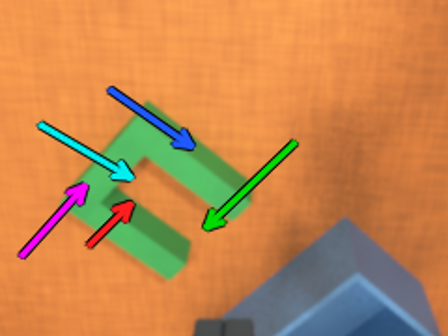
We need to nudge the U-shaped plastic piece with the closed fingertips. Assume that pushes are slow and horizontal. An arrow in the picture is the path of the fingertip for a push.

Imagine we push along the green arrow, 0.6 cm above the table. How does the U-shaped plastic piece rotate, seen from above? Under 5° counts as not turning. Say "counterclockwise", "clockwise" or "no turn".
clockwise
